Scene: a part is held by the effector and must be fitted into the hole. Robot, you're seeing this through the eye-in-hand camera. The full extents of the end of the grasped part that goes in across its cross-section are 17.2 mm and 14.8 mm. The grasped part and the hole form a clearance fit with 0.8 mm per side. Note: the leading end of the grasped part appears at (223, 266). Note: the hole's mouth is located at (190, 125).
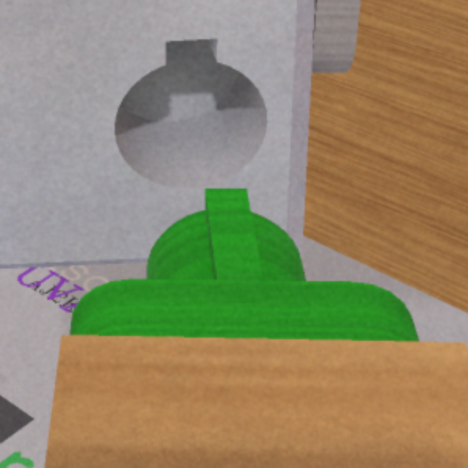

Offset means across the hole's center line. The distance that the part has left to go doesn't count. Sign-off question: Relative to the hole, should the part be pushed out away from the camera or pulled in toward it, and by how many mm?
In toward the camera, 5 mm

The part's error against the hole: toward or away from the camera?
Away

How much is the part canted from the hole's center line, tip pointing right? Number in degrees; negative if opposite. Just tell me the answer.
5

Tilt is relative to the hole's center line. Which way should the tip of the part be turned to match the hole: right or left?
Left

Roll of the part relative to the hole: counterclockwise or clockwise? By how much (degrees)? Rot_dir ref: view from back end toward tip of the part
0 deg

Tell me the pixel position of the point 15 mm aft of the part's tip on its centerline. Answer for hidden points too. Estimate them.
(237, 371)

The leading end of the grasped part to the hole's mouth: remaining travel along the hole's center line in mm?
18 mm

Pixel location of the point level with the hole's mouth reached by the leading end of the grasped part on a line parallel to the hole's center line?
(193, 164)

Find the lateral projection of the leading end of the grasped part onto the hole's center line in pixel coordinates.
(220, 224)

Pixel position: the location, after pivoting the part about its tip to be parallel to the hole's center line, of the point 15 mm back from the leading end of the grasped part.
(253, 369)
